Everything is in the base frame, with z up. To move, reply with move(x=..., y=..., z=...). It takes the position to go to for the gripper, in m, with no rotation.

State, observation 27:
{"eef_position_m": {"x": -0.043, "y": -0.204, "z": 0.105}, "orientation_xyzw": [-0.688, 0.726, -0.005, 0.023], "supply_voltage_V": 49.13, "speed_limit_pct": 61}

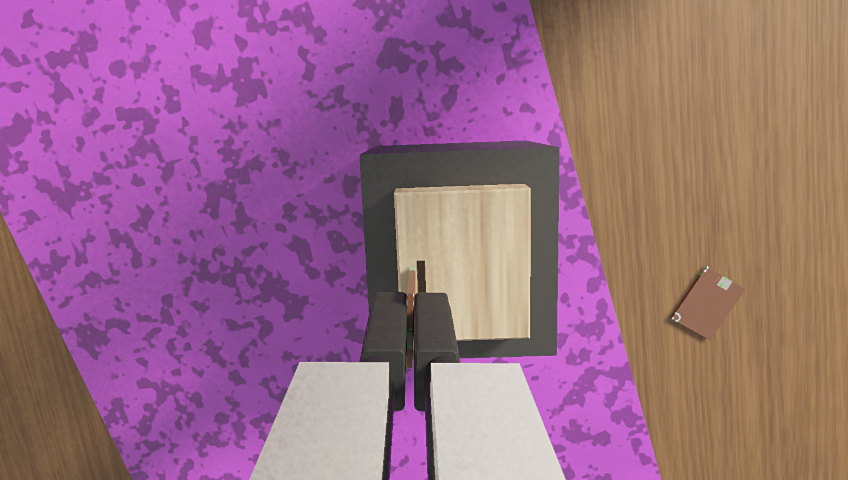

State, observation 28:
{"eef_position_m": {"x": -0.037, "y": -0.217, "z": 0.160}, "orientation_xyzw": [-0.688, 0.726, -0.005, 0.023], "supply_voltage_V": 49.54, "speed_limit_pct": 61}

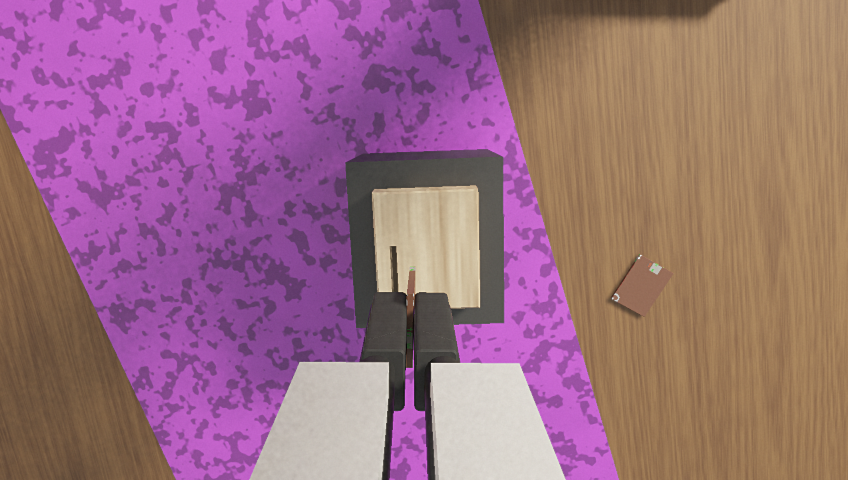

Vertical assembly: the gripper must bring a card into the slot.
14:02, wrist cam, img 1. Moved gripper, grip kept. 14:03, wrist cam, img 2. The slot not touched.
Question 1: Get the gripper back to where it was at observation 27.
move(x=-0.043, y=-0.204, z=0.105)
